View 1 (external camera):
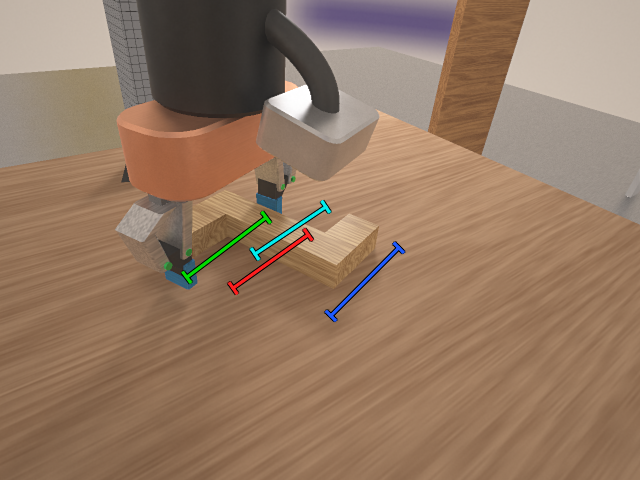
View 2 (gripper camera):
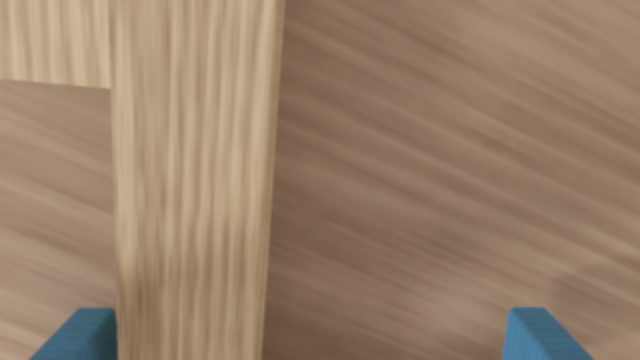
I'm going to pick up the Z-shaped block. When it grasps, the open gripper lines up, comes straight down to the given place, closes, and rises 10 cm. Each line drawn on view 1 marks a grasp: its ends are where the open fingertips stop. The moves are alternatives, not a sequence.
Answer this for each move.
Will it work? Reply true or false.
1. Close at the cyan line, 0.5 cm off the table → true
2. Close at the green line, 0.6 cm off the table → true
